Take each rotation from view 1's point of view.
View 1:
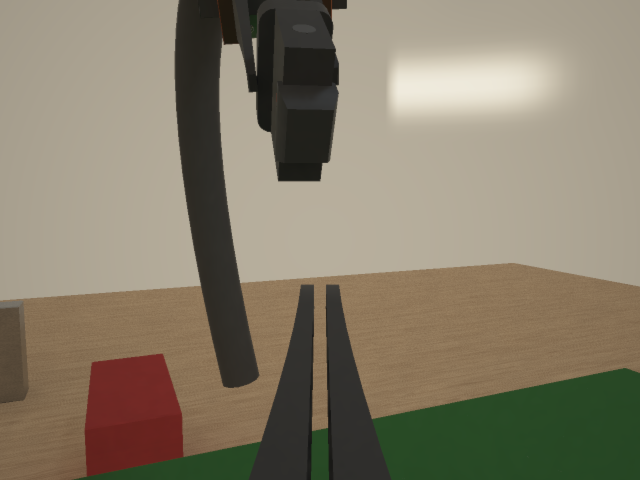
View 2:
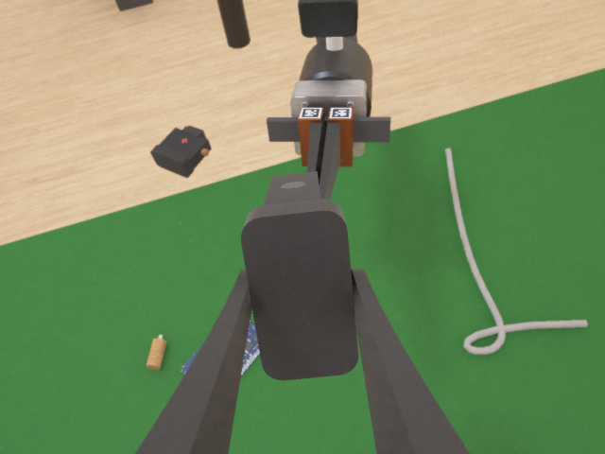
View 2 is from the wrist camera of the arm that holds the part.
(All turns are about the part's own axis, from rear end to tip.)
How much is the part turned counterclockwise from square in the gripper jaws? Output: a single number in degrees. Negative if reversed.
-7
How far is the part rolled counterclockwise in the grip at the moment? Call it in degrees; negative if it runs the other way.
-7
